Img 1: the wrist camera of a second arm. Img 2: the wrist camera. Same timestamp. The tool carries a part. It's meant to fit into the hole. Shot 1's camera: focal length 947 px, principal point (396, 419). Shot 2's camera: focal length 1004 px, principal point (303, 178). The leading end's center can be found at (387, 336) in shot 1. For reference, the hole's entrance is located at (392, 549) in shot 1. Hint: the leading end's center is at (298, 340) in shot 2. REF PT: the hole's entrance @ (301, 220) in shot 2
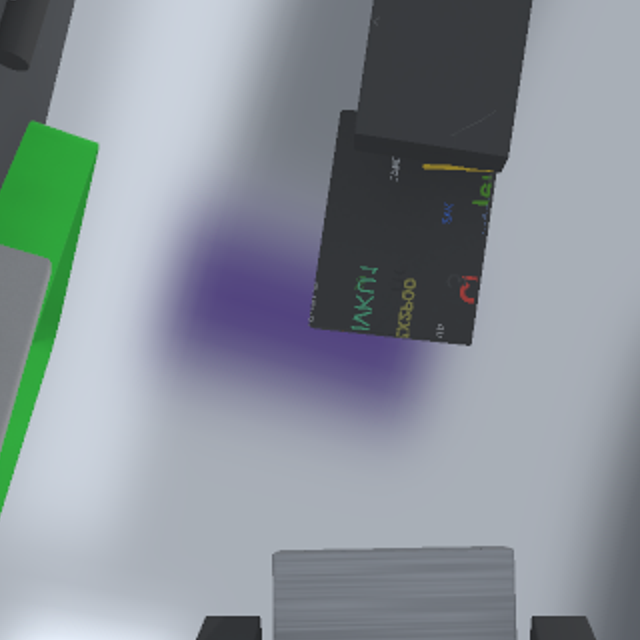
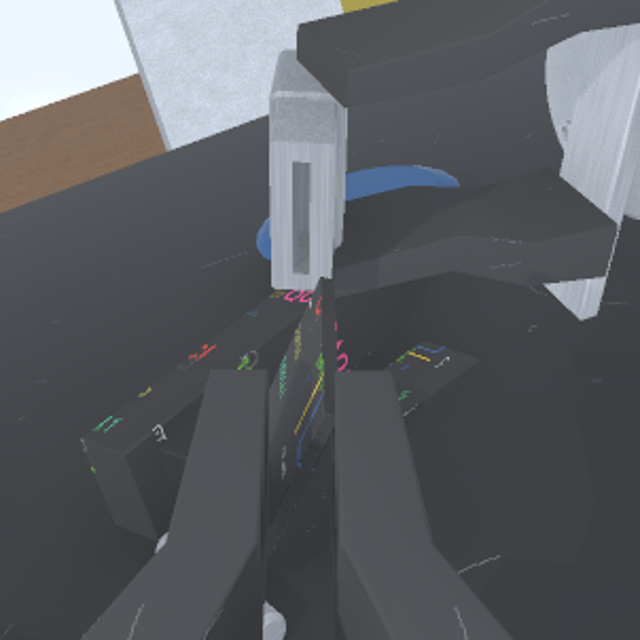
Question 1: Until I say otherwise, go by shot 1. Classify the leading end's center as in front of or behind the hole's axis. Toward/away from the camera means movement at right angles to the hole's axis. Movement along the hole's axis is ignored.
in front
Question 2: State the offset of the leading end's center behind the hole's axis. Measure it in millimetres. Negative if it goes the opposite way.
-1.9
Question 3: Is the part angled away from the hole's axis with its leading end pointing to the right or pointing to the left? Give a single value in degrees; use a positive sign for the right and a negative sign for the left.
-9
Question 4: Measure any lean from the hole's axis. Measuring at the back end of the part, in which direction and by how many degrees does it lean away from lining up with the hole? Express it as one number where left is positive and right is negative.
-9°
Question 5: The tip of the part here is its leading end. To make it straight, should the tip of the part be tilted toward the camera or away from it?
The tip should be tilted 4° toward the camera.
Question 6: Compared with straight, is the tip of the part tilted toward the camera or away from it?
The tip is tilted 4° away from the camera.
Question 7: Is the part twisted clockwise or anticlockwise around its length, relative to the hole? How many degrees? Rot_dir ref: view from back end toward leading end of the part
clockwise, 20°
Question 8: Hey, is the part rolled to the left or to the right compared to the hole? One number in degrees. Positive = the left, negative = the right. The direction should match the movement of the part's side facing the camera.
20
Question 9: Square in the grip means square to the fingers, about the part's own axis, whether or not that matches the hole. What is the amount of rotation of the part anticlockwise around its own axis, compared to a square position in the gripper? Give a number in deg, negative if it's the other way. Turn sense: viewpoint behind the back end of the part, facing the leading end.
-20
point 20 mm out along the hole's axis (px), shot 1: (390, 408)
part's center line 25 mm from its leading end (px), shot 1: (413, 162)
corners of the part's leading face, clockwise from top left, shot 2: (320, 275), (333, 279), (278, 401), (265, 397)
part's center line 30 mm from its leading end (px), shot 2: (296, 476)
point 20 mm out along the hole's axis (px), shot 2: (291, 294)
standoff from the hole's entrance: 30.2 mm
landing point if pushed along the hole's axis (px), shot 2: (311, 221)
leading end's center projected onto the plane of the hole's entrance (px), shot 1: (391, 550)
